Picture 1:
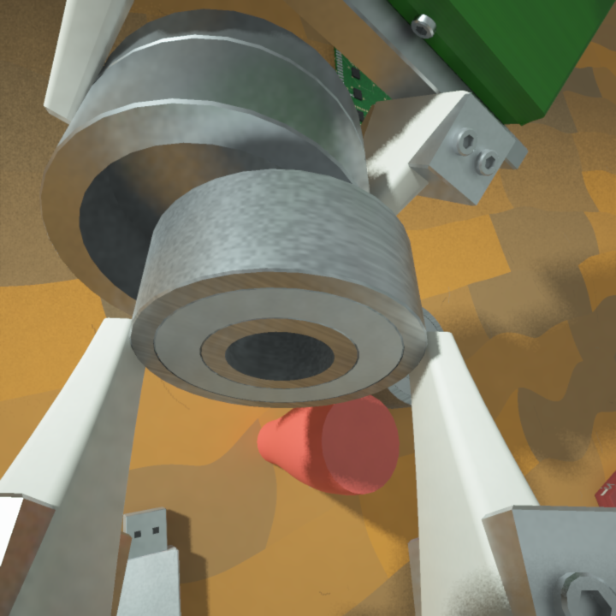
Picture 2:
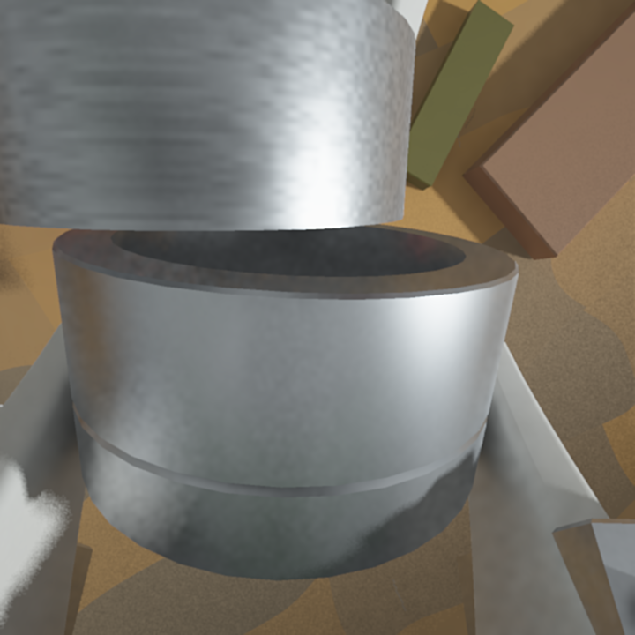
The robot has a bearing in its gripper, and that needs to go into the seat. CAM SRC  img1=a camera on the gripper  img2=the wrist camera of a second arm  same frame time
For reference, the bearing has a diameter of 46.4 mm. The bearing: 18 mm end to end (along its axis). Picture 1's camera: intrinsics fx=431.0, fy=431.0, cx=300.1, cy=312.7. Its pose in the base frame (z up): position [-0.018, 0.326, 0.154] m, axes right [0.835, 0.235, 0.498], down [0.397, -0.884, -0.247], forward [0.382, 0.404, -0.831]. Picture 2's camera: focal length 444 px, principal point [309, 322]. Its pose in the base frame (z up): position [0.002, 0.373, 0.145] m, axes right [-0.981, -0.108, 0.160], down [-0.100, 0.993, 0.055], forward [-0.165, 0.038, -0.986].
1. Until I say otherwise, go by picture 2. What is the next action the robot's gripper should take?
Swing the bearing's tail end 2° to the right and 3° nearer to the camera, pivoting on its leading end. Move the bearing 10.8 mm to the right and 6.8 mm further from the camera. Then slide it straight in.
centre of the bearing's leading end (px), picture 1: [282, 272]
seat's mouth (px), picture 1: [215, 256]
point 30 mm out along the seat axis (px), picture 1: [189, 406]
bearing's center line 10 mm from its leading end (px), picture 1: [281, 318]
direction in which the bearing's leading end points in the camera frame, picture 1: [0.00, -0.85, 0.53]
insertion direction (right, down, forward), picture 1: [0.01, -0.81, 0.58]
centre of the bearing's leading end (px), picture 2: [209, 213]
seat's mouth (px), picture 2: [292, 237]
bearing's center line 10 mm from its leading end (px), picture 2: [205, 124]
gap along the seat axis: 3.6 mm
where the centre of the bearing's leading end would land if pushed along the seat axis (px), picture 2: [210, 242]
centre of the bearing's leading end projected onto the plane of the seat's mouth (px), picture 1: [283, 257]

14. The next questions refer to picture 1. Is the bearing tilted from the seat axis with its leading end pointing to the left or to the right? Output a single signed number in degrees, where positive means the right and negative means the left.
-1

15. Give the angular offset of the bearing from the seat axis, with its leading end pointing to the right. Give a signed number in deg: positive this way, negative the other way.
-1
